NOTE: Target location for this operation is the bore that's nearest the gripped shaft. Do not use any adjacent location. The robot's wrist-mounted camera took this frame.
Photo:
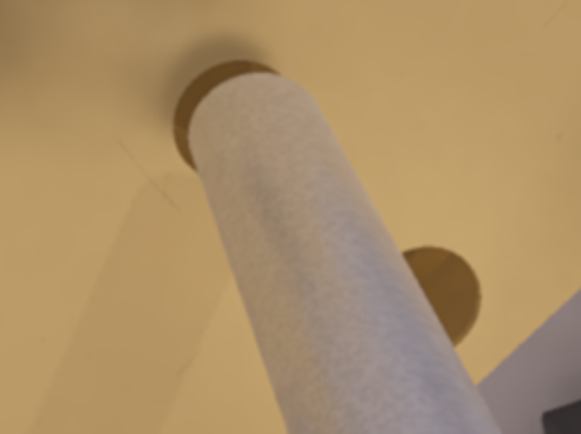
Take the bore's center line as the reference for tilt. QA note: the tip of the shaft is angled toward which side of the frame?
Right

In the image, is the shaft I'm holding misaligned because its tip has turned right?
Yes

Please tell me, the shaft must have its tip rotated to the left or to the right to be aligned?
To the left.

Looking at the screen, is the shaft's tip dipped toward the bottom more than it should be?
No

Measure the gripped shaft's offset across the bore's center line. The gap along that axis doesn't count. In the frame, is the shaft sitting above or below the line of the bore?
Above

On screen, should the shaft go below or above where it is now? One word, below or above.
below

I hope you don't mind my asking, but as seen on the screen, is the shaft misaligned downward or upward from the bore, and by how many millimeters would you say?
Upward, 1.8 mm
